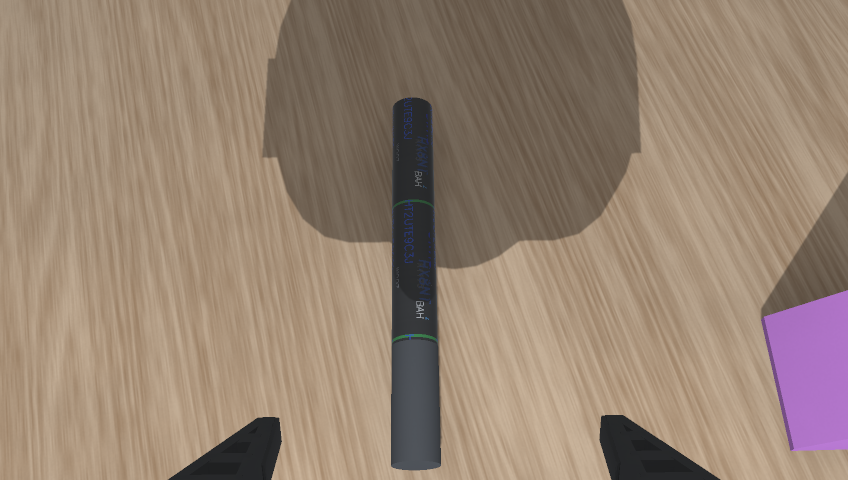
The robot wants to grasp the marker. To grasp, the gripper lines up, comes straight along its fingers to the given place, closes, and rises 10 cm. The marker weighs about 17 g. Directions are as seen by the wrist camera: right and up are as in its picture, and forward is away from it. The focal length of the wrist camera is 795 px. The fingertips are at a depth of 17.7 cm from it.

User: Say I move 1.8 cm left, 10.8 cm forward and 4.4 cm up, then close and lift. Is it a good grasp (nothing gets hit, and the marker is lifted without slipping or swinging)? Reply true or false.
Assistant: false

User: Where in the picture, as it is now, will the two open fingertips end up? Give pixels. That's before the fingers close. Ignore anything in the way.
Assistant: [285, 236] and [483, 234]

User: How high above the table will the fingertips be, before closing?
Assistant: 1.7 cm
